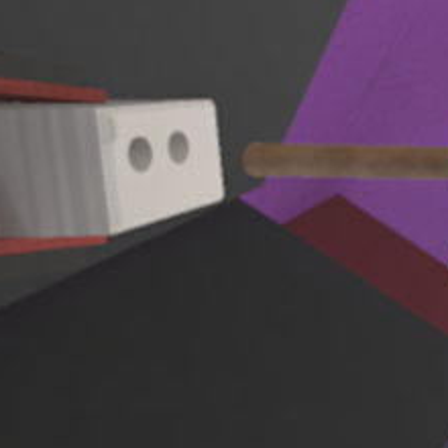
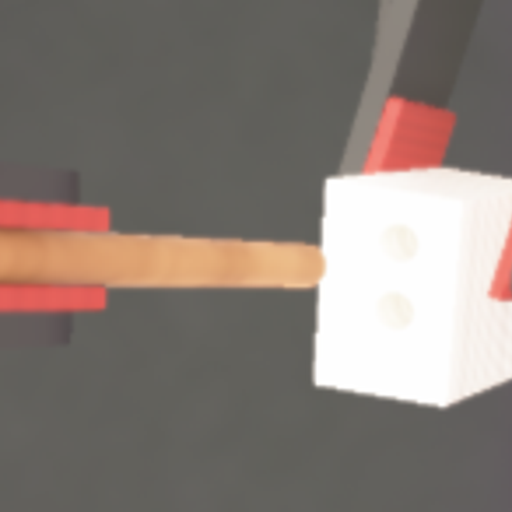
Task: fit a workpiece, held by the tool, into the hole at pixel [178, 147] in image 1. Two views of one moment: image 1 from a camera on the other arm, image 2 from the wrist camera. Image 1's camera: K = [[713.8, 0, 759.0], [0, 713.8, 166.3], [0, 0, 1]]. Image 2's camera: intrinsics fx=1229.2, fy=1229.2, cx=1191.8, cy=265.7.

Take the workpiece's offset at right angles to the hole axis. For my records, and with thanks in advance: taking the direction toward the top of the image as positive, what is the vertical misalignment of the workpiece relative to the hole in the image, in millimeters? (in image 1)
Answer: -2 mm
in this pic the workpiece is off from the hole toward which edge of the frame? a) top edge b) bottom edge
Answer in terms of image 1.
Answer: b
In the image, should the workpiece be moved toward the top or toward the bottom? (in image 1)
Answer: Top
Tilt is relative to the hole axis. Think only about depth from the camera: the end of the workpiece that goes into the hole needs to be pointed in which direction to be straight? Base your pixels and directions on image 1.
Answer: Toward the camera
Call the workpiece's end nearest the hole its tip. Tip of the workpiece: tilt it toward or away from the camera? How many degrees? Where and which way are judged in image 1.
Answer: Toward, 10°
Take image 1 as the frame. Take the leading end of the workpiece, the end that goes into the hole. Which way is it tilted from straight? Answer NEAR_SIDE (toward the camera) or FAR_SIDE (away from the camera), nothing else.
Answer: FAR_SIDE
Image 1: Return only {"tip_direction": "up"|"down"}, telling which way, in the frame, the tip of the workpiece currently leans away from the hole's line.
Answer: {"tip_direction": "up"}
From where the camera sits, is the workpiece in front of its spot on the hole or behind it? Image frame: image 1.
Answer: in front
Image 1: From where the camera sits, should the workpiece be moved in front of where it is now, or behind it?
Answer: behind
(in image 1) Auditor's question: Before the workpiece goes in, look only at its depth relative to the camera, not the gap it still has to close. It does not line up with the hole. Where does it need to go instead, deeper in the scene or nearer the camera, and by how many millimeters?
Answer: Deeper in the scene, 8 mm
